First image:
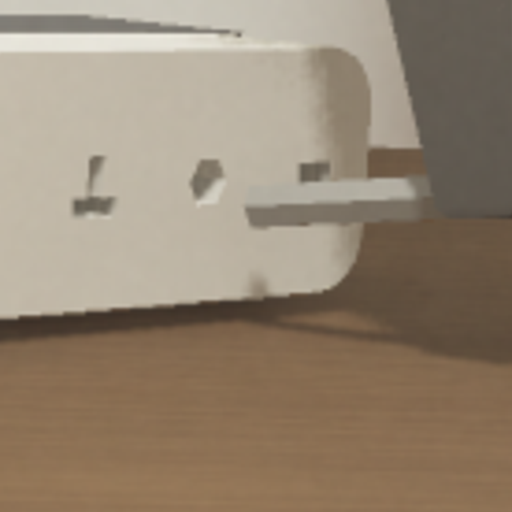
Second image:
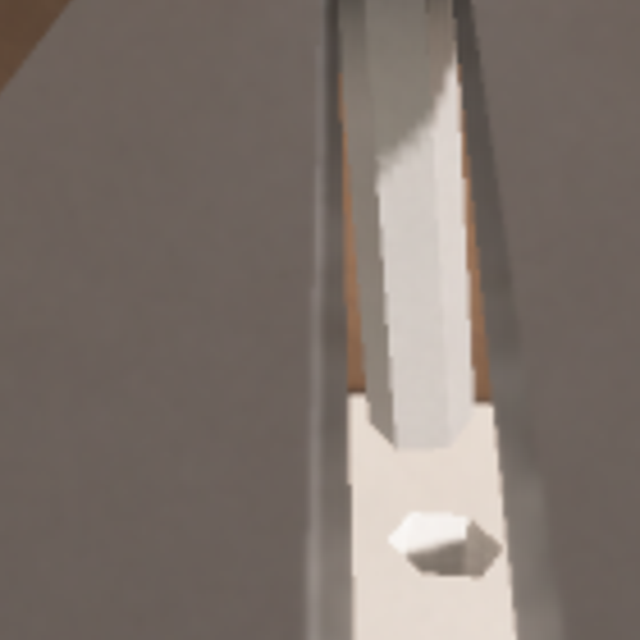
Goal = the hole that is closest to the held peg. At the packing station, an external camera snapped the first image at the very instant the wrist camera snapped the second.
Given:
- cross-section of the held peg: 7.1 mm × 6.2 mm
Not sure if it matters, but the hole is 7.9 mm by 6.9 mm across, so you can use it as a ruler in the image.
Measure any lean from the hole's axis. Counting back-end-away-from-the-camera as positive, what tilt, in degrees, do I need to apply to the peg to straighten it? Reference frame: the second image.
11.2 degrees
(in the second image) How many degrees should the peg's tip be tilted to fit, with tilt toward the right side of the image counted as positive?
-9.5°
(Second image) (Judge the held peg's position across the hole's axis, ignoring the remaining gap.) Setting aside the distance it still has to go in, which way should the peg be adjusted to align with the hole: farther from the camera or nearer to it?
Nearer
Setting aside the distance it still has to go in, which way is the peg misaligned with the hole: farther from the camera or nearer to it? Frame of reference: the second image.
Farther
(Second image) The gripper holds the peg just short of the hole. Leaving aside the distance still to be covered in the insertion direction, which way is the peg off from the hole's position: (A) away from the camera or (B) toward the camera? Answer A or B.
A
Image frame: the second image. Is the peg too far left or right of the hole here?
left
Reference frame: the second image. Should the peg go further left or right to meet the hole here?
right
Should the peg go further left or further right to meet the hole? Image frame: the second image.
right
